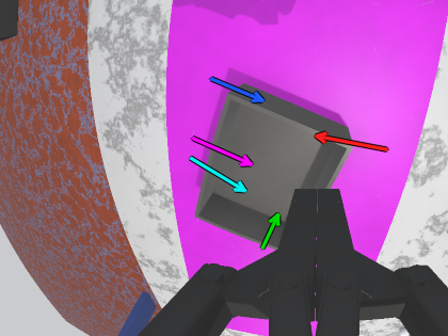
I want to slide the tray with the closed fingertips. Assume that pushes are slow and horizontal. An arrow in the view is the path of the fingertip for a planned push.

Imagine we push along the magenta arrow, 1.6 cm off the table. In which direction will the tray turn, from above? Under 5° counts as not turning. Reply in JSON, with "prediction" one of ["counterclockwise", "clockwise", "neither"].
{"prediction": "neither"}
